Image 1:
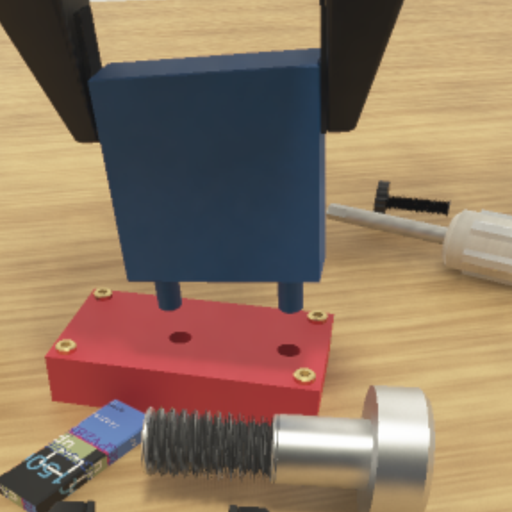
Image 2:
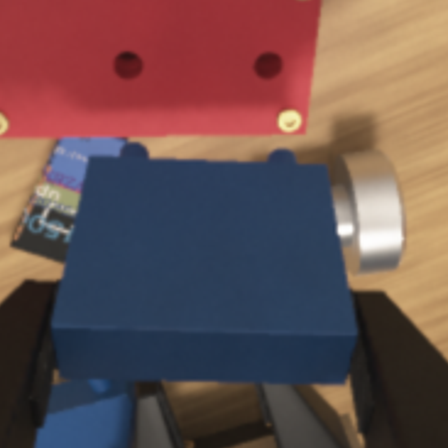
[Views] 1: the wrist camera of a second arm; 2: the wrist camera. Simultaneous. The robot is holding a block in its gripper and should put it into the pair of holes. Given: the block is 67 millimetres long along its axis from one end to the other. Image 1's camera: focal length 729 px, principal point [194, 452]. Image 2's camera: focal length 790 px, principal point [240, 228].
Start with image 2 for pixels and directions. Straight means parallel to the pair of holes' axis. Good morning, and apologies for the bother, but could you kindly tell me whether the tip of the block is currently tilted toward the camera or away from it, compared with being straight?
Toward

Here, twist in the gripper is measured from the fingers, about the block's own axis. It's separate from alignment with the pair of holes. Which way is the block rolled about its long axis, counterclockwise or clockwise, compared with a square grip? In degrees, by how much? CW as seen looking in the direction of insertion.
0.0°

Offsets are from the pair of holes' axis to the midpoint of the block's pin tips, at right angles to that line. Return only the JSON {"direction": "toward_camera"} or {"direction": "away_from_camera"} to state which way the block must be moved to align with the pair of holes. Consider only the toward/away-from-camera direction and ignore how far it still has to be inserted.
{"direction": "toward_camera"}

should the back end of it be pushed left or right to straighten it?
right

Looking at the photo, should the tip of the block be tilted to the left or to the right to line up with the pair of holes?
To the left.
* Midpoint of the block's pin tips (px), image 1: [229, 307]
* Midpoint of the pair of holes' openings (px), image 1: [233, 343]
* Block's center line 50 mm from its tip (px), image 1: [212, 137]
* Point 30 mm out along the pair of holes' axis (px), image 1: [236, 260]
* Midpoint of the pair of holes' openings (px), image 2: [199, 65]
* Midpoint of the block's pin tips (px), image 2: [208, 155]
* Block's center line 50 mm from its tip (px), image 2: [205, 293]
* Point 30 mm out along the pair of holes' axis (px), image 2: [209, 121]
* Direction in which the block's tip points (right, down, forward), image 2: [-0.02, -0.64, 0.77]
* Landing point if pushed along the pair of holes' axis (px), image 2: [201, 114]
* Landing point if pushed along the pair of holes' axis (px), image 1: [228, 367]

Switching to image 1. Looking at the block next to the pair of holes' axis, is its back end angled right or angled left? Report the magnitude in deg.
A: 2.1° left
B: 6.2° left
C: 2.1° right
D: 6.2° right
B

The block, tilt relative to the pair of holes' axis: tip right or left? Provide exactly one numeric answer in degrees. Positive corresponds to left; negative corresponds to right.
-6.2

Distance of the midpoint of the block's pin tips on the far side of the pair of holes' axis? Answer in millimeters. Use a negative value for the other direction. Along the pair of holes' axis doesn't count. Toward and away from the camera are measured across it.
-14.5
